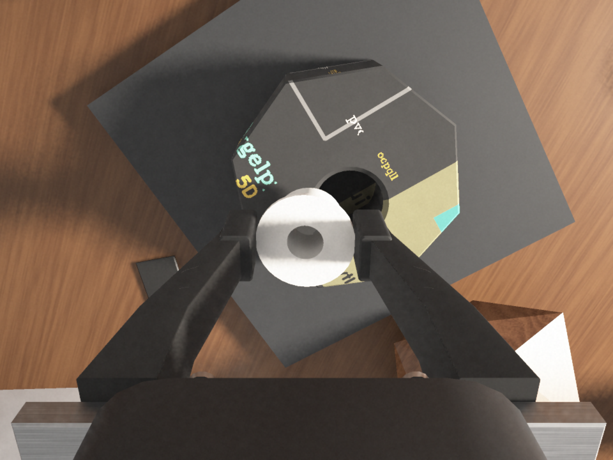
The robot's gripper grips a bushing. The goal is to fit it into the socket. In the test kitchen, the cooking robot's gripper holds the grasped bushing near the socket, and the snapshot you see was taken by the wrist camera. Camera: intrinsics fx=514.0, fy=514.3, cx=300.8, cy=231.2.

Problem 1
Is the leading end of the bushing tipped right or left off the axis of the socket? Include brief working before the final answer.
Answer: Leading end at (309, 219)
10 mm back along its center line: (307, 230)
If it were straight, that would be at (309, 230)
The difference has a component of 2.4 px left
At about 2.95 px/mm, that's 2.4 / 2.95 = 0.8 mm
Its tail end leans asin(0.8 / 10) = 5° that way, so its leading end points right
Final answer: right

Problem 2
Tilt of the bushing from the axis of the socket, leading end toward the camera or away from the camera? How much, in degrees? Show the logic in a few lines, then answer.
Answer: If it were straight, the bushing would be seen about 21° from end-on
It's seen about 22° from end-on
Its tail end leans 22 - 21 = 1° away from the camera, so its leading end points toward the camera
Final answer: 1° toward

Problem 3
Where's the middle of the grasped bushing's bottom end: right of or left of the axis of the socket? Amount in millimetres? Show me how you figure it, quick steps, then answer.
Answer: Leading end at (309, 219), socket at (349, 205)
Gap along the axis ≈ 7.0 mm
Pushed straight in, it lands at (308, 212)
Its miss has a component of 41.3 px left
Scale that way ≈ 2.73 px/mm
Offset = 41.3 / 2.73 = 15.1 mm
Final answer: 15.1 mm left

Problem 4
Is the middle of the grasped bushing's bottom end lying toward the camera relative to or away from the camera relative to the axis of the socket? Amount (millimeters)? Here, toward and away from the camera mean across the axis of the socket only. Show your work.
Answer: Leading end at (309, 219), socket at (349, 205)
Gap along the axis ≈ 7.0 mm
Pushed straight in, it lands at (308, 212)
Its miss has a component of 1.6 px away from the camera
Scale that way ≈ 2.55 px/mm
Offset = 1.6 / 2.55 = 0.6 mm
Final answer: 0.6 mm away

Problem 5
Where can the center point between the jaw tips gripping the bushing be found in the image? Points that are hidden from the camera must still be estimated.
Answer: (304, 230)

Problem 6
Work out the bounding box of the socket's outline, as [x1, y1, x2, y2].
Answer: [315, 172, 383, 236]

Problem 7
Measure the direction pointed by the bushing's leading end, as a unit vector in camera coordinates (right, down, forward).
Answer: [0.08, -0.40, 0.91]
